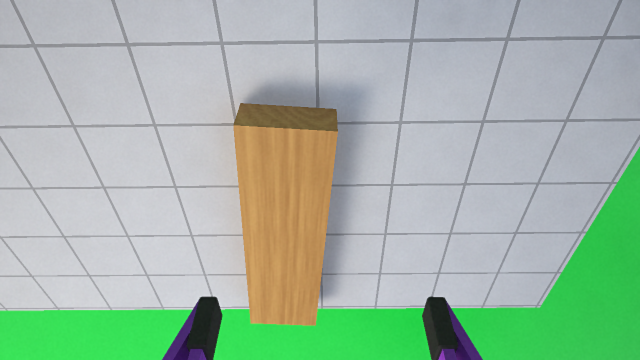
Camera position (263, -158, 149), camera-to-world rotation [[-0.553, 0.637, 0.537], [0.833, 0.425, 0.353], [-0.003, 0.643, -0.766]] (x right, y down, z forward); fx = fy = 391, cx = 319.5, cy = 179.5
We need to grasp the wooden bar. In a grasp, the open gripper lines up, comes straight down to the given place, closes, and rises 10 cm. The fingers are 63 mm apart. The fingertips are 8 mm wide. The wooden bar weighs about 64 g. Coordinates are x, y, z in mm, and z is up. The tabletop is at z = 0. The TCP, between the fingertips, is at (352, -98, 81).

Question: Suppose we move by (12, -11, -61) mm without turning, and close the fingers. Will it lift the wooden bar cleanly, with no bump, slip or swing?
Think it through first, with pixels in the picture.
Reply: Open fingertips: (213, 185) and (358, 185)
Their height above the table: 20 mm
Way in: clear.
Between the pads: nothing. They close 2 mm short of it.
Answer: No.

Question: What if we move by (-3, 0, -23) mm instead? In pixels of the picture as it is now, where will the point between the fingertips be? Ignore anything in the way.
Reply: (327, 244)

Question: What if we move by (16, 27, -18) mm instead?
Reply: (357, 305)

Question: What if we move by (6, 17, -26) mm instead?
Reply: (351, 267)

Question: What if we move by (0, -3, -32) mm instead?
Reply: (316, 227)

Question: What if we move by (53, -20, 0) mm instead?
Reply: (196, 357)

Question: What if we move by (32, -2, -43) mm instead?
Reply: (278, 250)

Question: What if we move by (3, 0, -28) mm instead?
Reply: (317, 241)

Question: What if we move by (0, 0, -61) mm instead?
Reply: (322, 179)
